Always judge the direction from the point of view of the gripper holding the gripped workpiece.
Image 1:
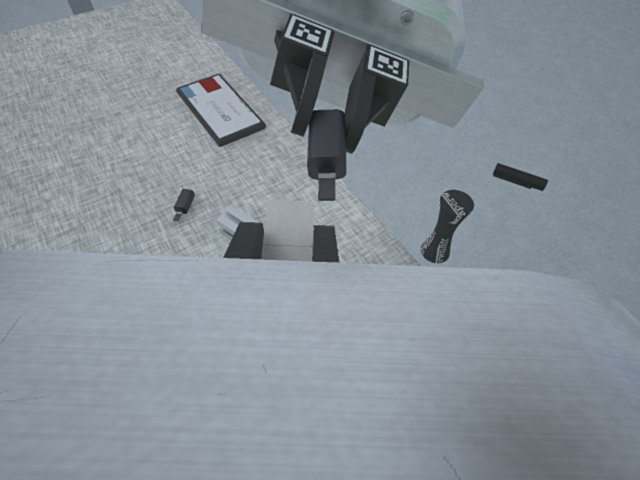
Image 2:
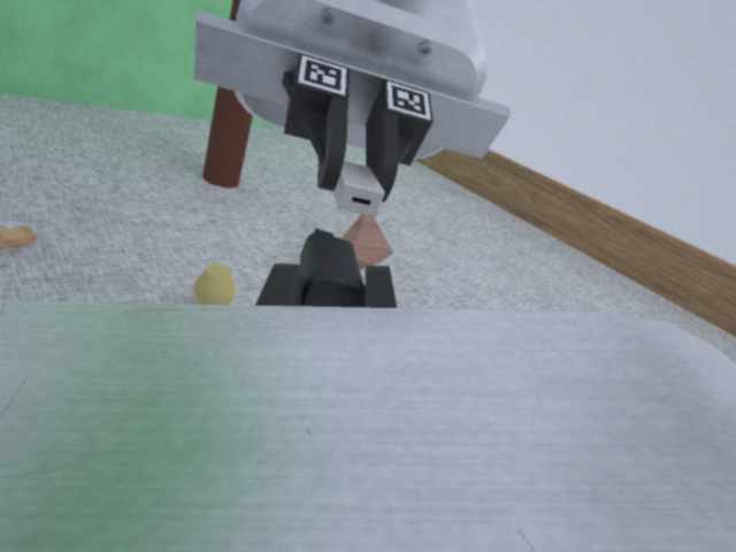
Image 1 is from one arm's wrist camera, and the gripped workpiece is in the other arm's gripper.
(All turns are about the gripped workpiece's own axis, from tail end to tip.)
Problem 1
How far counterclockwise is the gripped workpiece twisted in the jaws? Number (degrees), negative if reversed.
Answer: -20
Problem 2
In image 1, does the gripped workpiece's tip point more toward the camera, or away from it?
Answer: toward
